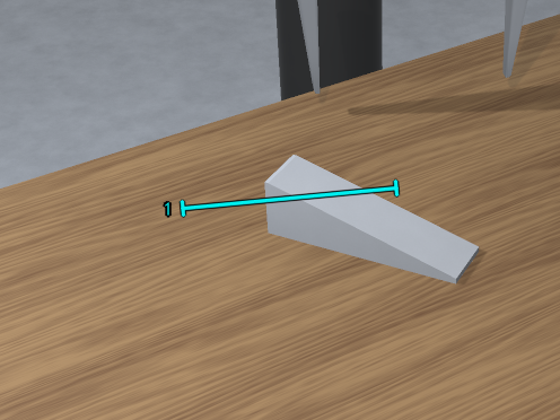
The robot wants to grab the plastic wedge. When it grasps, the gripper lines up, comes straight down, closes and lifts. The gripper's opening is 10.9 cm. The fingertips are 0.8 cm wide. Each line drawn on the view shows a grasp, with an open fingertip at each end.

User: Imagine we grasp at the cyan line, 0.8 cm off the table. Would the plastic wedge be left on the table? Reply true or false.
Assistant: true
